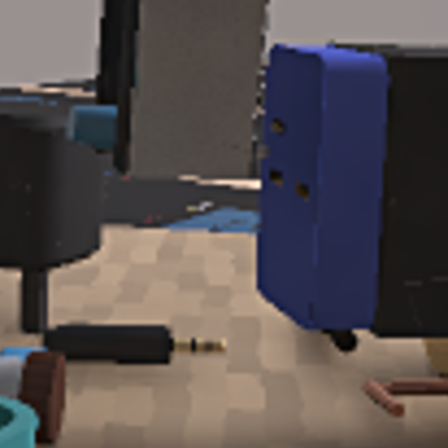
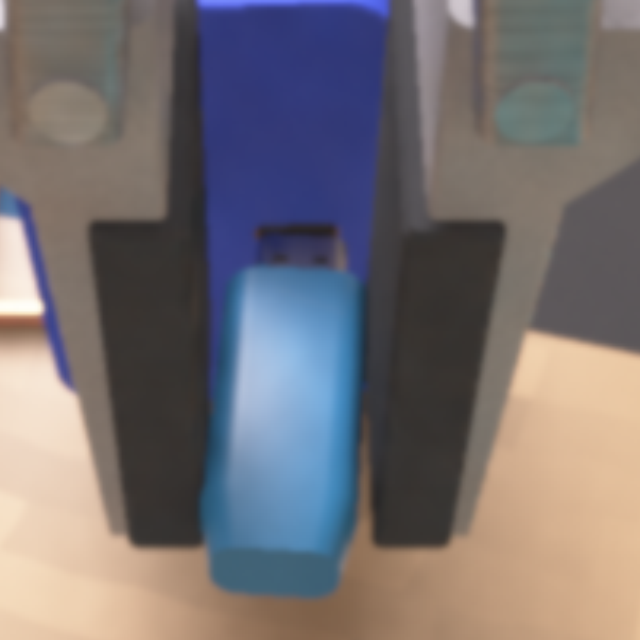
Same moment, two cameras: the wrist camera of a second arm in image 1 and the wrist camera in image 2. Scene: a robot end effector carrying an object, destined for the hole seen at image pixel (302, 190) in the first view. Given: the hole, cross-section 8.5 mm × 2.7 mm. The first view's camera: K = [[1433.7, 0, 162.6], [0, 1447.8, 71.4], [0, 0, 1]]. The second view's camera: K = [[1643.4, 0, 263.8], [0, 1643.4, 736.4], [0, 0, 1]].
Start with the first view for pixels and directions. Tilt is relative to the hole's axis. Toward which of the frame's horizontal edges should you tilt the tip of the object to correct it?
Toward the top edge

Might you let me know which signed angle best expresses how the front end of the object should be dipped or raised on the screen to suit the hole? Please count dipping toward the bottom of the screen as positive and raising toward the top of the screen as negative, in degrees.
-7°

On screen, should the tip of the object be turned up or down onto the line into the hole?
up

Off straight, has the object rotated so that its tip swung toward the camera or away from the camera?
Toward the camera

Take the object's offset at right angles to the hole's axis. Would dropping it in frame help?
Yes

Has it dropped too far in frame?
No

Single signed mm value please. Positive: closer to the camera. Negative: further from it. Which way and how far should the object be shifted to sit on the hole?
-2

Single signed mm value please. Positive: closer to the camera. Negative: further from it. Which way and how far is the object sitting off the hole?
2
